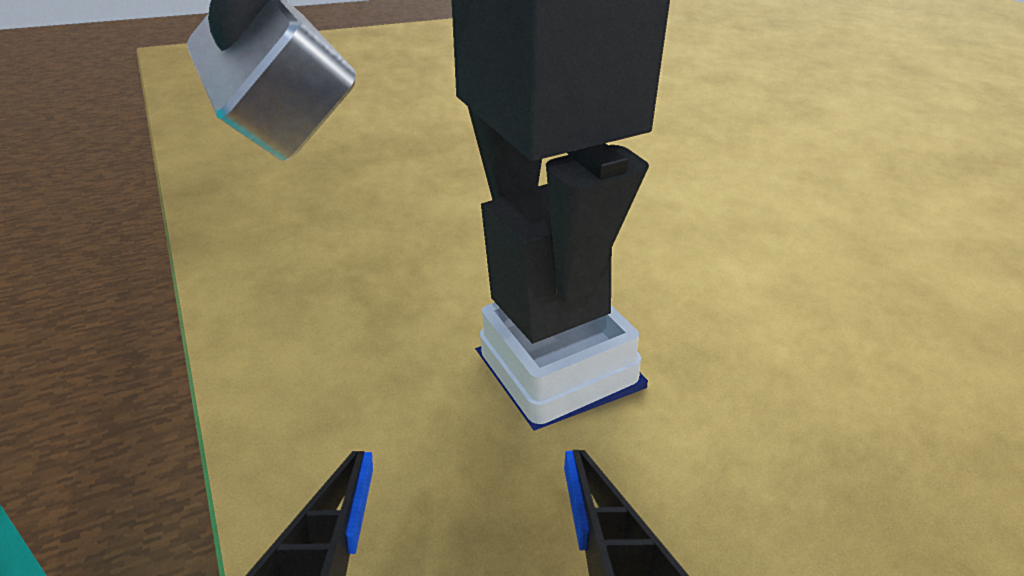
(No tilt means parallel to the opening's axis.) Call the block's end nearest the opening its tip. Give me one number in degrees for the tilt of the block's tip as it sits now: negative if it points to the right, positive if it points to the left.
-2°

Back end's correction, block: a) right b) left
a

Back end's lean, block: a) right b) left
b

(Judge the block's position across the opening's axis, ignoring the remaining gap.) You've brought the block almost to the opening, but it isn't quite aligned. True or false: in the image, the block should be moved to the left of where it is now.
False

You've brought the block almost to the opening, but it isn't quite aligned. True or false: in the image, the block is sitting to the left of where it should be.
True

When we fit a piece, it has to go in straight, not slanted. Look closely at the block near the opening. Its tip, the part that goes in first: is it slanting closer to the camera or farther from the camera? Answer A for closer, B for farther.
A
